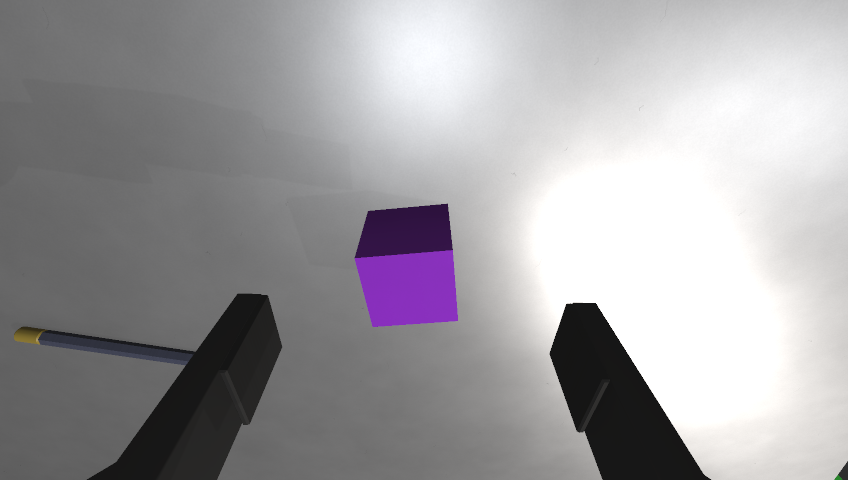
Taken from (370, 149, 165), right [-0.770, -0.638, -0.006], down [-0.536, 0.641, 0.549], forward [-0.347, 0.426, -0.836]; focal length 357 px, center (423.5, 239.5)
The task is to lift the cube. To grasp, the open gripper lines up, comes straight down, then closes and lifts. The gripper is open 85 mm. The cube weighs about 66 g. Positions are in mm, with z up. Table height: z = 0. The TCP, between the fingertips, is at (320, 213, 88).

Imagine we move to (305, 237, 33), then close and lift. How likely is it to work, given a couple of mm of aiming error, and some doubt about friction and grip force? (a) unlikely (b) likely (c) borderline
b

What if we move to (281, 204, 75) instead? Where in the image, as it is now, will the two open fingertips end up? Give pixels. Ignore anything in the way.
(401, 329) and (635, 335)

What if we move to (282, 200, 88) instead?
(403, 353) and (664, 360)

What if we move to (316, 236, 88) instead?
(254, 364) and (509, 371)

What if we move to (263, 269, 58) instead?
(350, 390) and (522, 394)

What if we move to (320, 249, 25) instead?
(288, 265) and (460, 270)
